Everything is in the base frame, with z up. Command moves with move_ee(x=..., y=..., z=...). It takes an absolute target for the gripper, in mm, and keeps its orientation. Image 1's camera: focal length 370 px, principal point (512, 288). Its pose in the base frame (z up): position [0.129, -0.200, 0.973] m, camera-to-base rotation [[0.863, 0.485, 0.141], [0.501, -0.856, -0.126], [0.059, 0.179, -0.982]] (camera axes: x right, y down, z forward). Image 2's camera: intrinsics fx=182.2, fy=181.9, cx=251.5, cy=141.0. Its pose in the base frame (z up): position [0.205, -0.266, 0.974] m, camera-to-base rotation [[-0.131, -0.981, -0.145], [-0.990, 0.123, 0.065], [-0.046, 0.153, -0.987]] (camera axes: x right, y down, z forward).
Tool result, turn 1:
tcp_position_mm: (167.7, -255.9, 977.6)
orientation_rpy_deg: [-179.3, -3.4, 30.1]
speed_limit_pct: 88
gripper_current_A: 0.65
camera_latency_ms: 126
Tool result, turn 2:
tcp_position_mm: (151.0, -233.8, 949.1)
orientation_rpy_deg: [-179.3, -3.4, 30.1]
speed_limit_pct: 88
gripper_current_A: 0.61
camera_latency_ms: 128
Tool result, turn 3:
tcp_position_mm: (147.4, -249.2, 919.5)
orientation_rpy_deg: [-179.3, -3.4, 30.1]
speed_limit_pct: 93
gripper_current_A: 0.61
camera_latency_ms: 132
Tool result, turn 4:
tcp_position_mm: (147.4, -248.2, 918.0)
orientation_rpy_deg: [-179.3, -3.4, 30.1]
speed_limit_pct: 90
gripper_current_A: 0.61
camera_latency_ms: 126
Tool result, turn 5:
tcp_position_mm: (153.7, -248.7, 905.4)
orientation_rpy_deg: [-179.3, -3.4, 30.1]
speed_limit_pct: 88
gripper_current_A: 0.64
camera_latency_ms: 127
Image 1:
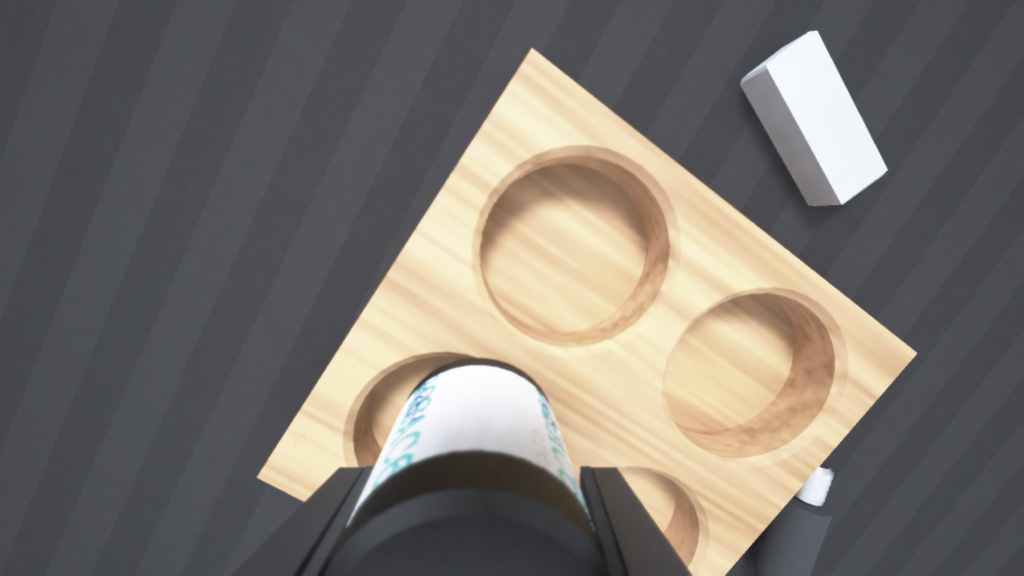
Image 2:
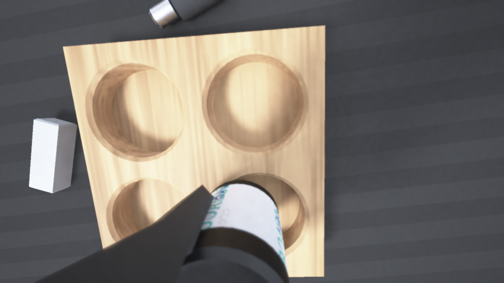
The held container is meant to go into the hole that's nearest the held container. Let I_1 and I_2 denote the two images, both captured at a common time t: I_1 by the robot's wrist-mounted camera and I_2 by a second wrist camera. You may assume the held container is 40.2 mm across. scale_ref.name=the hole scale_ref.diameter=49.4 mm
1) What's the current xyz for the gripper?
(153.7, -248.7, 905.4)

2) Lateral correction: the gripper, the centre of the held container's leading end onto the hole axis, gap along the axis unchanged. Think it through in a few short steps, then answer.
Now at (153.7, -248.7, 905.4)
Move by (-5.1, -9.8, 0.0)
x: 153.7 - 5.1 = 148.6
y: -248.7 - 9.8 = -258.5
z: 905.4 + 0.0 = 905.4
Answer: move_ee(x=148.6, y=-258.5, z=905.4)

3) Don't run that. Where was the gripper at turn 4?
(147.4, -248.2, 918.0)

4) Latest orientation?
[-179.3, -3.4, 30.1]

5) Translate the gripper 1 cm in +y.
move_ee(x=153.7, y=-238.7, z=905.4)
